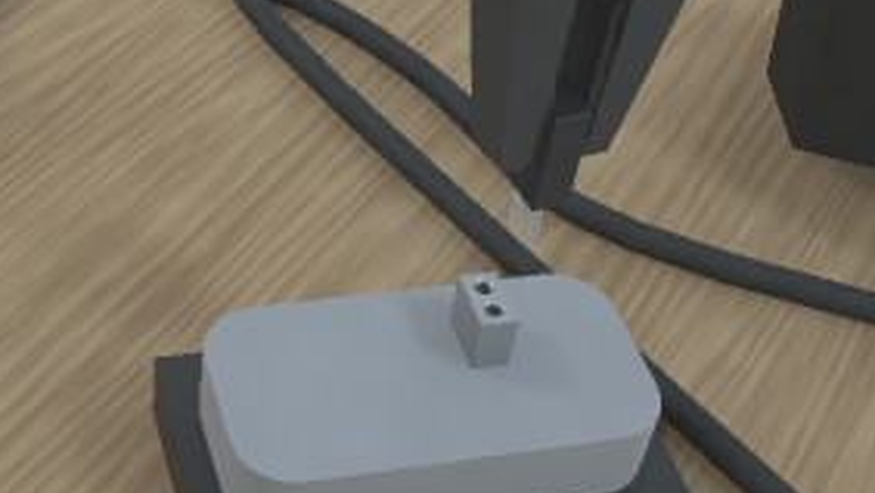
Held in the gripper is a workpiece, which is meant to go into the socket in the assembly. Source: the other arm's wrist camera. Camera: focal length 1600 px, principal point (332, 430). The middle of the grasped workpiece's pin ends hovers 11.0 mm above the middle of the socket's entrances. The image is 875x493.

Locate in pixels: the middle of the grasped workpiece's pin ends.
(521, 230)

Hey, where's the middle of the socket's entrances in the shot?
(489, 298)

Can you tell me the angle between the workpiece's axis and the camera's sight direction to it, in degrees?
50.6

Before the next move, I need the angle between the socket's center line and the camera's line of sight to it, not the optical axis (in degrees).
48.0

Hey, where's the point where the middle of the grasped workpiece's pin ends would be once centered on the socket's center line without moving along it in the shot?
(501, 245)

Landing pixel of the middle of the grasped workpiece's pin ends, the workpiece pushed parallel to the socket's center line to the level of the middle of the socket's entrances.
(507, 283)

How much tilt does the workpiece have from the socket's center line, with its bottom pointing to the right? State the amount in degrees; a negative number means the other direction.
0.0

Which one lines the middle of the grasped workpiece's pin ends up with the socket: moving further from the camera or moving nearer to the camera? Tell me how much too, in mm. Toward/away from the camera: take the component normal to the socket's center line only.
5 mm nearer

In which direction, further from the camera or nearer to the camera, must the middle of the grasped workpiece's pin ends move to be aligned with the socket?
nearer

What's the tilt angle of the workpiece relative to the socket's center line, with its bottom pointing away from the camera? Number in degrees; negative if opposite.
0.0

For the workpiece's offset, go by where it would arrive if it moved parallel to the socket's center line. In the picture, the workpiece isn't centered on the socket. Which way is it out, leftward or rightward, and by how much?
Rightward, 2 mm

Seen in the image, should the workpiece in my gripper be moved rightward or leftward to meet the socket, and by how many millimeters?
Leftward, 2 mm

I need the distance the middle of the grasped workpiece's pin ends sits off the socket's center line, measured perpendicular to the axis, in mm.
5
